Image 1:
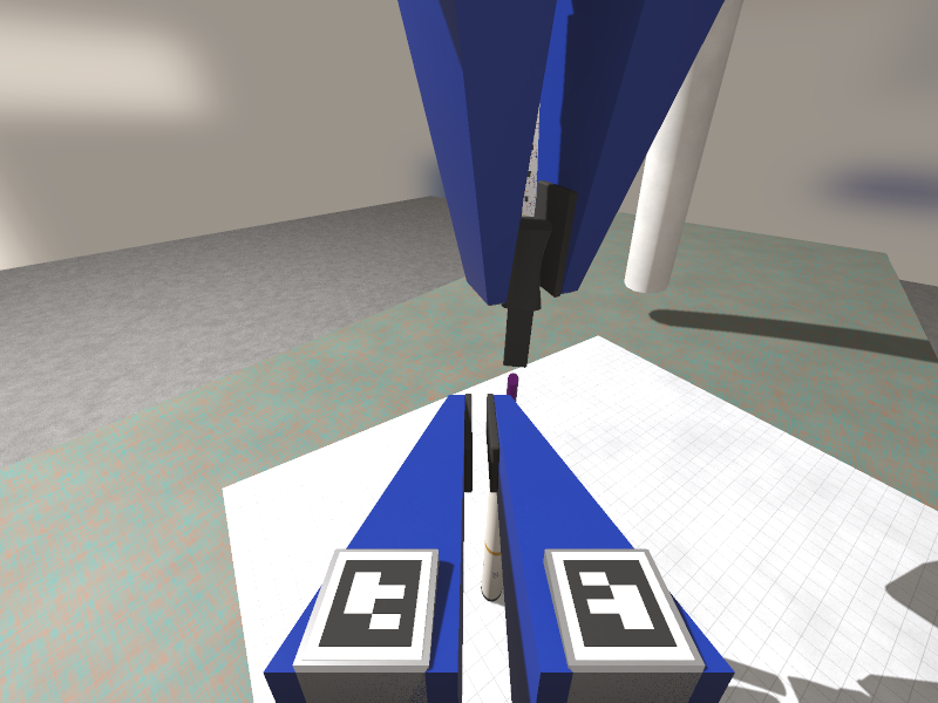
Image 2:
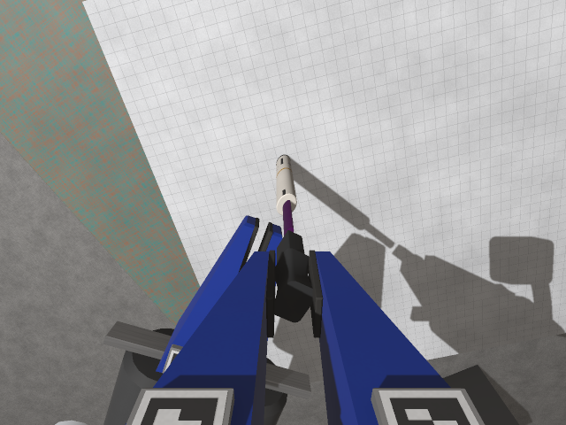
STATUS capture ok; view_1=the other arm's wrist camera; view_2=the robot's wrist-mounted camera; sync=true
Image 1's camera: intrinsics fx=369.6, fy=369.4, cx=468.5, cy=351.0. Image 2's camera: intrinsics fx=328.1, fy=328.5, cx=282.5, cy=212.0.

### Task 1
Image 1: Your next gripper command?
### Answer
It's lined up and straight, so push it straight on.

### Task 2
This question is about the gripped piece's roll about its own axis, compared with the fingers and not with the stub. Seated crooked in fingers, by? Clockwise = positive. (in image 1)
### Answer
+29°

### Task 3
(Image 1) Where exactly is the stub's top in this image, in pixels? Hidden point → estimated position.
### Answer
[513, 378]

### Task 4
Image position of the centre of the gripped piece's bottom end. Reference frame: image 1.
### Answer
[515, 357]

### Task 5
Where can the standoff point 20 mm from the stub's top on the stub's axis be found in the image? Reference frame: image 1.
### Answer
[518, 330]

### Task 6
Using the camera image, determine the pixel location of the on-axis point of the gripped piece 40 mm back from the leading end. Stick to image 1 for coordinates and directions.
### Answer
[527, 243]

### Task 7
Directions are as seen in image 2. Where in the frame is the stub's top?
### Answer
[288, 233]

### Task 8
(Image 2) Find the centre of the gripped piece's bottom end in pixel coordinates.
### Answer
[289, 242]

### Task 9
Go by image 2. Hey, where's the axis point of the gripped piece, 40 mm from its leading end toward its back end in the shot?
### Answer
[293, 292]

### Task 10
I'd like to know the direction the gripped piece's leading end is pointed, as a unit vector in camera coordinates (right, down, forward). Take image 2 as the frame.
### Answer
[-0.02, -0.39, 0.92]

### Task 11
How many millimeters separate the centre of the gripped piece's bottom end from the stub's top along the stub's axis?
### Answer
9.3 mm

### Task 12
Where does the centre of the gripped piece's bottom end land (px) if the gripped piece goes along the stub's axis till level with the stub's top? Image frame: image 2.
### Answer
[288, 233]

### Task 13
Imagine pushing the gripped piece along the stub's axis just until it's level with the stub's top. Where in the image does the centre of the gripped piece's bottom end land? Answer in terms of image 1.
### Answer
[513, 379]
